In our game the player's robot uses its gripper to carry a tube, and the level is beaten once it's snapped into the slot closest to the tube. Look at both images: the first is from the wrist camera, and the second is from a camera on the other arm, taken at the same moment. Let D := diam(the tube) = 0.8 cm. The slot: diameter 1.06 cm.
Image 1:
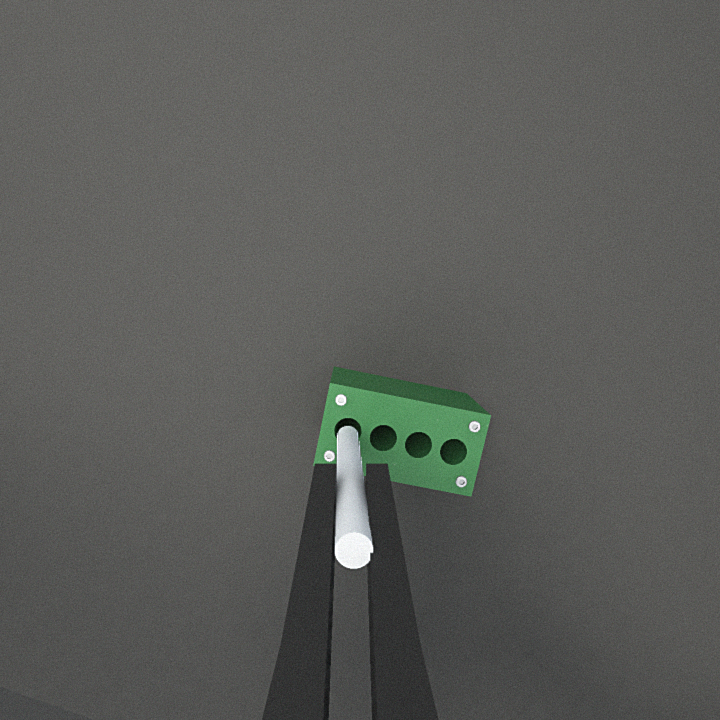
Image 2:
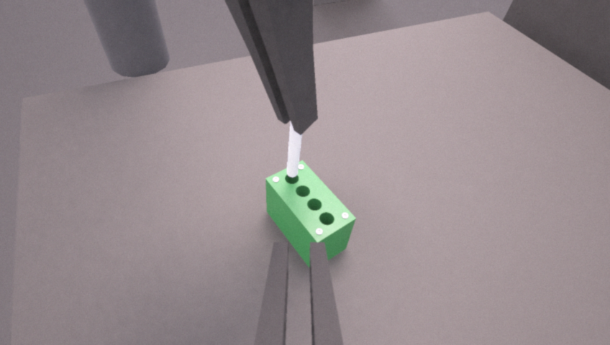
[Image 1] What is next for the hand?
It's lined up and straight, so guide it straight in.
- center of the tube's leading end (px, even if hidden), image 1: [347, 435]
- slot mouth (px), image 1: [347, 431]
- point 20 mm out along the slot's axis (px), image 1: [347, 446]
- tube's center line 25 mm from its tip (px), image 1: [348, 456]
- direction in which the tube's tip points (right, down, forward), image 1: [-0.04, -0.13, 0.99]
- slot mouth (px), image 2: [291, 178]
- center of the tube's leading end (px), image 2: [292, 173]
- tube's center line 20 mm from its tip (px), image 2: [293, 155]
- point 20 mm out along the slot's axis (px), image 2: [293, 160]
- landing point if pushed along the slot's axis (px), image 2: [291, 178]
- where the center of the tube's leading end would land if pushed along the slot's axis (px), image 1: [347, 431]
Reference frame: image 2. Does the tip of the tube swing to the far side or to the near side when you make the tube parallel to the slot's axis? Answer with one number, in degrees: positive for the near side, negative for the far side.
+1
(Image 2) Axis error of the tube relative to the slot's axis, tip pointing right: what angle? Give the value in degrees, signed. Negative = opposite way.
-1
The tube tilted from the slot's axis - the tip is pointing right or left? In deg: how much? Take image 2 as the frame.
1° left
